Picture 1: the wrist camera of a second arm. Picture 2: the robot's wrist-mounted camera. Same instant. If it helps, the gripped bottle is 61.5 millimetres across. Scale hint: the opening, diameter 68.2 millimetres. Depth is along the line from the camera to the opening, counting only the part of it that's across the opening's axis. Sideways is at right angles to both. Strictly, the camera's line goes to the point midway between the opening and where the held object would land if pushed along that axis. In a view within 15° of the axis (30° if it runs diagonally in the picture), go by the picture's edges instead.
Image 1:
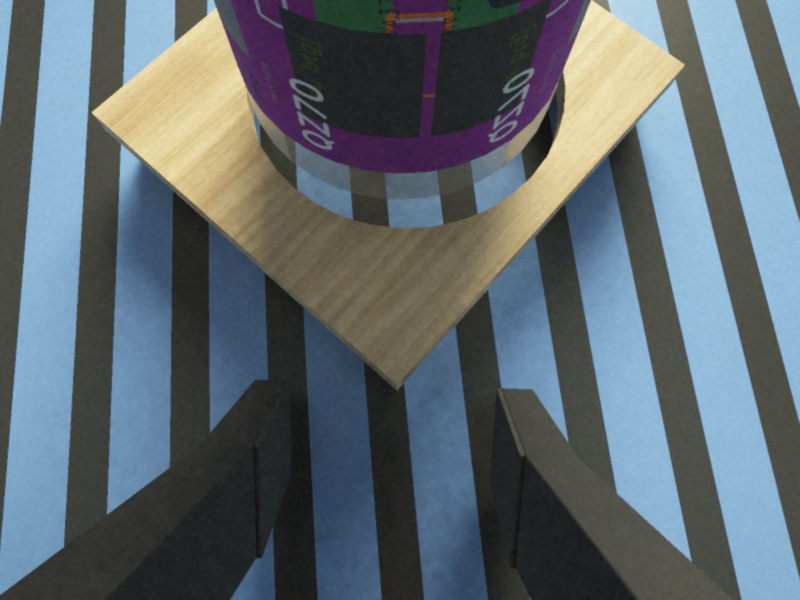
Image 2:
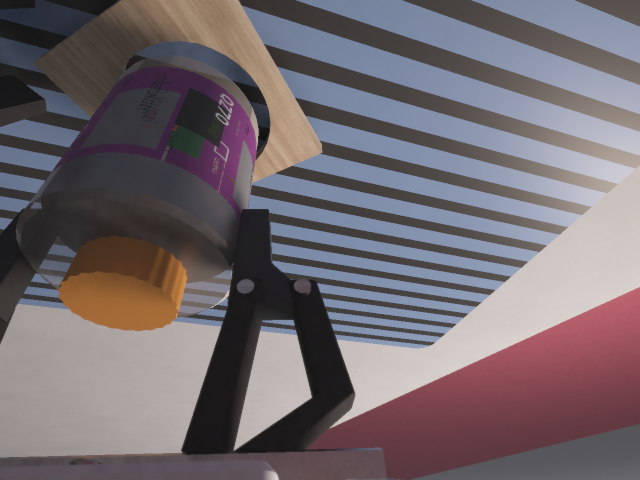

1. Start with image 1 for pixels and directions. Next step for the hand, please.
It's lined up and straight, so slide it straight in.
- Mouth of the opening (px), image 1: (406,81)
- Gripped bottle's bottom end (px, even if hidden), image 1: (400,64)
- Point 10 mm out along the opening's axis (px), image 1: (407,50)
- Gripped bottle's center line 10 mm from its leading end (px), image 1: (400,30)
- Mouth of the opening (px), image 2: (196,119)
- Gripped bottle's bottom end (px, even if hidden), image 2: (189,124)
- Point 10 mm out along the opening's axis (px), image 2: (192,131)
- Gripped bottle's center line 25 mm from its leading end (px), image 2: (176,158)
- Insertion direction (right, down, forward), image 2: [-0.03, -0.75, 0.66]
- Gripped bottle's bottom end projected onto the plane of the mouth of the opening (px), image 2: (192,115)
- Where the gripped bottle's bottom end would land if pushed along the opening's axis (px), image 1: (400,88)
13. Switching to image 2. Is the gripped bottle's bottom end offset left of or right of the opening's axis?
Left
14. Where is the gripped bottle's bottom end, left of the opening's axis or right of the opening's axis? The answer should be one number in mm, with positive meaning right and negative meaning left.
-2.1
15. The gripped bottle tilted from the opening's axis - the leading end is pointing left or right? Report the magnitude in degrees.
0°
